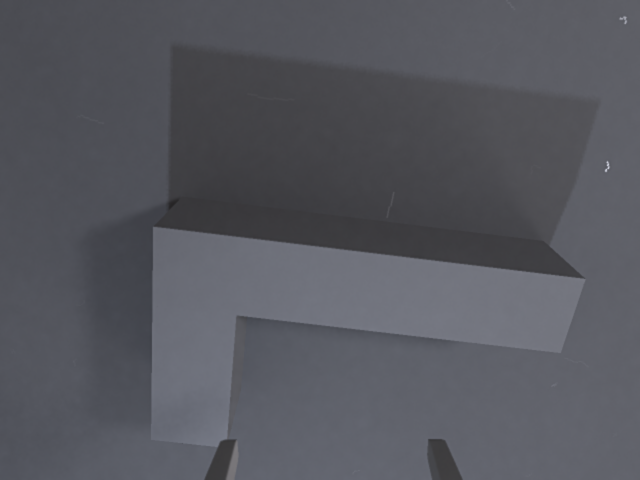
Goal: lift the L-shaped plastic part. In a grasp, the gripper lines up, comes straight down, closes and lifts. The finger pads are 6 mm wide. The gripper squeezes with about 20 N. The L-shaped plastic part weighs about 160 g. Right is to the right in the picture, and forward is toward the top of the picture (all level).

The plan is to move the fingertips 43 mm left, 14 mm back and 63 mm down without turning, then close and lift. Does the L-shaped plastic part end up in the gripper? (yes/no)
yes

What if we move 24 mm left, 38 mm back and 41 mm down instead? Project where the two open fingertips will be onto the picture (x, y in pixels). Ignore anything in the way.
[191, 448] and [321, 447]

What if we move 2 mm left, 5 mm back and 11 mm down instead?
[237, 433] and [409, 432]

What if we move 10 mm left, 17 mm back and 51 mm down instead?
[234, 374] and [364, 373]

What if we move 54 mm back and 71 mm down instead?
[275, 423] and [384, 423]

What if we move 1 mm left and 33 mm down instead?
[254, 364] and [405, 363]

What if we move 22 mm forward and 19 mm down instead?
[245, 322] and [420, 321]
